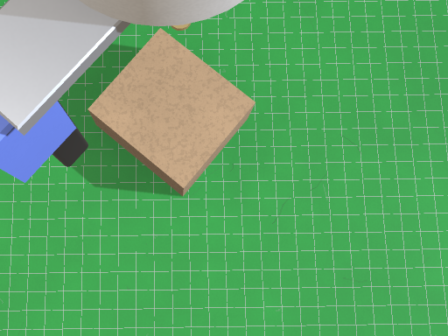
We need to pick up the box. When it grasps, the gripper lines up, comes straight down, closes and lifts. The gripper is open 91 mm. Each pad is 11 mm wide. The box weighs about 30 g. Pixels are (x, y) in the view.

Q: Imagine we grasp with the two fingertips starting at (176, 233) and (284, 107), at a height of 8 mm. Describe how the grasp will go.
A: The fingers miss it, and close on air.
